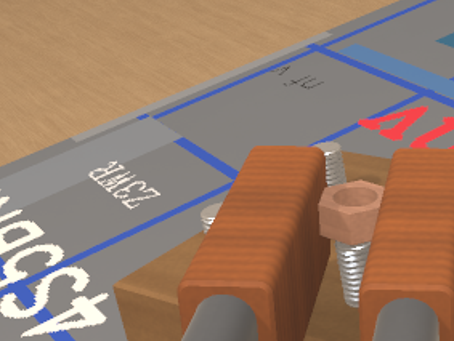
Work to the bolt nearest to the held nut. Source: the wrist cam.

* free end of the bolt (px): (354, 239)
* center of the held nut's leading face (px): (356, 228)
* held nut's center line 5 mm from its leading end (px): (355, 197)
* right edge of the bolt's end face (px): (374, 236)
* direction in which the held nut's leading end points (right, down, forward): [-0.01, 0.91, 0.42]
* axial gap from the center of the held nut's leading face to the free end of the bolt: 2 mm
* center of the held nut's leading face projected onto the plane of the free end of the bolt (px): (359, 242)
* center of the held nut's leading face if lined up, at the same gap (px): (352, 226)
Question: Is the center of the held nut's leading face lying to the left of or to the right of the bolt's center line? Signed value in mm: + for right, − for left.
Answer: 1
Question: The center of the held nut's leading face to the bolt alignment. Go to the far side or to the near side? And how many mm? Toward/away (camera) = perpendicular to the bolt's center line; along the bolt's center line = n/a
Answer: far side, 1 mm
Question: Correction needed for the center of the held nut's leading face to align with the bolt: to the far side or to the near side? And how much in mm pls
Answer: far side, 1 mm
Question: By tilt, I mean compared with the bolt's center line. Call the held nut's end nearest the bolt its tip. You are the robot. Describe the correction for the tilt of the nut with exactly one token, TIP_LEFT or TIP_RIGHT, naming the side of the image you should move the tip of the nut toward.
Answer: TIP_RIGHT
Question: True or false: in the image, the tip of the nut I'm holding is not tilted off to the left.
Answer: False
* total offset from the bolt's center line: 1 mm
